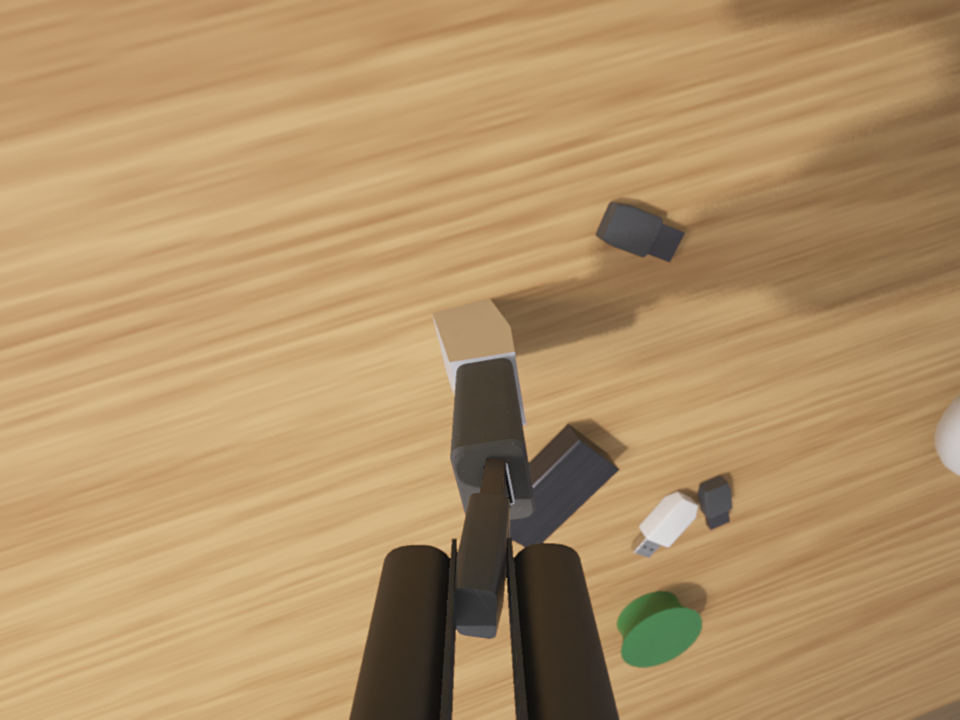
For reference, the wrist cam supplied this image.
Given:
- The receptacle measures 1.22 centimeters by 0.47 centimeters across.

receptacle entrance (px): x=499, y=485
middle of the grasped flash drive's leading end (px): x=496, y=477
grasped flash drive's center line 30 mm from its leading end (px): x=477, y=603
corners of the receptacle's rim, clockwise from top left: x=484, y=466, x=505, y=462, x=513, y=503, x=493, y=505
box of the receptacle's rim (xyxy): [484, 462, 513, 505]
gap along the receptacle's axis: 0.6 mm
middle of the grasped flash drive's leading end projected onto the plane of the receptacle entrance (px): x=495, y=476
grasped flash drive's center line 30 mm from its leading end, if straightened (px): x=503, y=602
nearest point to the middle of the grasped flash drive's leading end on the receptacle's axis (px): x=499, y=486

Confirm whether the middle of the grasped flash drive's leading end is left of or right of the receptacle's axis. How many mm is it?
left, 0.6 mm

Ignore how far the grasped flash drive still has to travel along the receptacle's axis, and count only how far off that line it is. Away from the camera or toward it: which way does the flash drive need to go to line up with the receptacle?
away

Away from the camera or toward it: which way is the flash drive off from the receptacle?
toward

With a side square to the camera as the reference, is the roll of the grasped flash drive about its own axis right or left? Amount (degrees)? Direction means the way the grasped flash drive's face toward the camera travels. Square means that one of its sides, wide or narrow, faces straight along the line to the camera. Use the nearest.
left, 6.0°

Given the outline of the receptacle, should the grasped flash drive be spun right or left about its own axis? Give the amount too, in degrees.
left, 9.6°

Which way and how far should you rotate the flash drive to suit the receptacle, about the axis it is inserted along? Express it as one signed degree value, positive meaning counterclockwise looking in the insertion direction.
+9.6°

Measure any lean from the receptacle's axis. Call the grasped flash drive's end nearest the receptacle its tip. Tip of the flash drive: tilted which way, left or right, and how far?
8.5° to the right

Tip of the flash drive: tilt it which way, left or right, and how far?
8.5° to the left
